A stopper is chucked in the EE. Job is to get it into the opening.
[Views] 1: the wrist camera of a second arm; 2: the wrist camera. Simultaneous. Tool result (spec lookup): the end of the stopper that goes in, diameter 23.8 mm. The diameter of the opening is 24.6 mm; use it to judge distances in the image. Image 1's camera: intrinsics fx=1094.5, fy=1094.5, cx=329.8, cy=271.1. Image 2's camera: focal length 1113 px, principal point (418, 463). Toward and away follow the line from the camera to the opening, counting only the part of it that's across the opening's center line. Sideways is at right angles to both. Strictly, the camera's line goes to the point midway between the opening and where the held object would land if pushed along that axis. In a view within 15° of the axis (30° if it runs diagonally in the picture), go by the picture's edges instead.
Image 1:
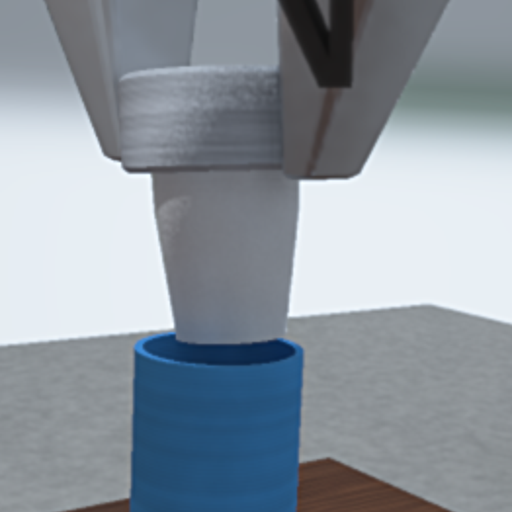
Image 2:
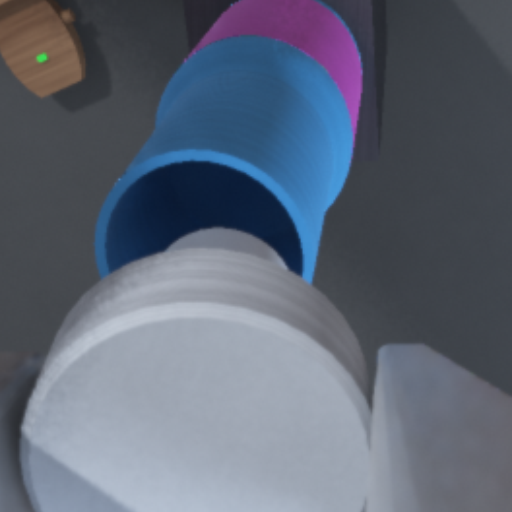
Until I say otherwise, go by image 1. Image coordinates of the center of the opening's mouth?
(219, 347)
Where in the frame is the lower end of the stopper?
(231, 335)
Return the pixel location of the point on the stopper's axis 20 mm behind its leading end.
(227, 214)
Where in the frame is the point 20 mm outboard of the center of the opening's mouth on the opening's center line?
(224, 223)
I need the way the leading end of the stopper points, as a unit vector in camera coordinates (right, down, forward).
[0.03, 1.00, 0.09]
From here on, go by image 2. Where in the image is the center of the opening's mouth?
(204, 258)
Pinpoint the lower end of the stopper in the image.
(222, 297)
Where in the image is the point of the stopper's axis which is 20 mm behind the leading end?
(215, 367)
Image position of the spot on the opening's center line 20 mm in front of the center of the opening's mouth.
(176, 324)
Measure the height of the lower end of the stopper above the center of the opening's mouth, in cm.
0.10 cm
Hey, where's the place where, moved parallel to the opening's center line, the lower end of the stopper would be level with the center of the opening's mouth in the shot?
(223, 294)
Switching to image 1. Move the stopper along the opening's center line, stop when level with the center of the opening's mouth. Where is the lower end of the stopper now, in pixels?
(231, 341)
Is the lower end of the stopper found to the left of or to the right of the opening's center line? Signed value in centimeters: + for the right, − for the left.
0.18
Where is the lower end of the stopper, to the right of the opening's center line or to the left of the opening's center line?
Right
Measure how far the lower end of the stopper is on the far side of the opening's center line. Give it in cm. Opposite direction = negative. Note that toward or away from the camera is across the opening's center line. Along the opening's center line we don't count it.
0.48
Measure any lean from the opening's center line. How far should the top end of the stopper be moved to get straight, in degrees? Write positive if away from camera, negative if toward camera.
-4°
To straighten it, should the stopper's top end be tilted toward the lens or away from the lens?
Toward the lens, 4 degrees.
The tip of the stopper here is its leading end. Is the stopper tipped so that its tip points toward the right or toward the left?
Its tip points toward the right.
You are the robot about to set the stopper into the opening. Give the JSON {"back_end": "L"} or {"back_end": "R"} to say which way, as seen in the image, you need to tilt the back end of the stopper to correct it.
{"back_end": "R"}
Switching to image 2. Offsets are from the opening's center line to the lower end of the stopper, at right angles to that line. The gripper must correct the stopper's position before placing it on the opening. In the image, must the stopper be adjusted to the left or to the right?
To the left
